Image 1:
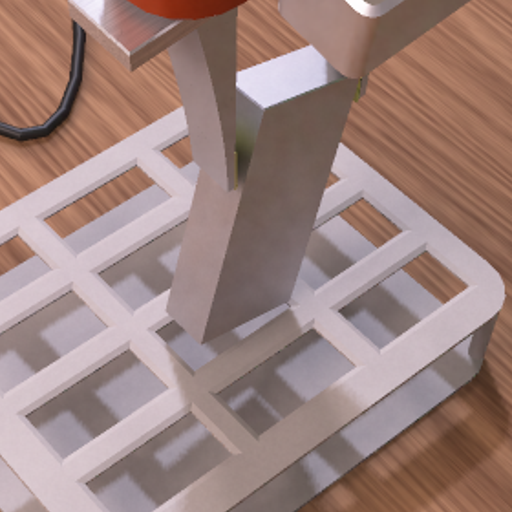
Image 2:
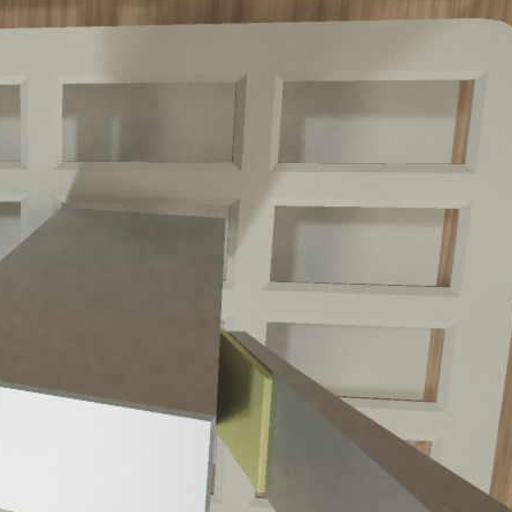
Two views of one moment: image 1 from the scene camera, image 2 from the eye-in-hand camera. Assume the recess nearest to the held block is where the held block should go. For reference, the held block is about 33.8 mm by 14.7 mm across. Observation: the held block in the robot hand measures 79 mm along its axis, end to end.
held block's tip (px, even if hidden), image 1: (227,307)
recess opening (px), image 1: (223,317)
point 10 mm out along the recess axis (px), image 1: (226,295)
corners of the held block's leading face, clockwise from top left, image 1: (167,312), (253,271), (287,301), (200,344)
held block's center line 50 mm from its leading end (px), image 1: (267,167)
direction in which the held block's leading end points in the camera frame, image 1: [-0.14, 0.77, 0.63]
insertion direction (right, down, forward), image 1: [0.00, 0.67, 0.75]
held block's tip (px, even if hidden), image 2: (139,245)
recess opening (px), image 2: (143,241)
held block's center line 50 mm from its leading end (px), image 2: (92,339)
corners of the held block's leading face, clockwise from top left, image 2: (63,209), (223,219), (219,285), (63,269)
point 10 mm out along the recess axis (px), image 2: (147,253)
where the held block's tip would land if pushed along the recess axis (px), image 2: (137,241)
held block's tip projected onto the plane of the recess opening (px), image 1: (226,315)
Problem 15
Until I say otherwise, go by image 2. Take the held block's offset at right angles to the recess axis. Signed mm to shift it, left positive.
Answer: -1.1 mm
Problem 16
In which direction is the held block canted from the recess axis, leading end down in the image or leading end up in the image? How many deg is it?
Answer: up, 2°
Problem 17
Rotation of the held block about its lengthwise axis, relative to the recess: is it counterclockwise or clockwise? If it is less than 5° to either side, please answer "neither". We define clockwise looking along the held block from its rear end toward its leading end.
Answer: neither
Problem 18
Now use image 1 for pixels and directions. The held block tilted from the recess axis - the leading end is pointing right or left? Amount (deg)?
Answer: left, 6°
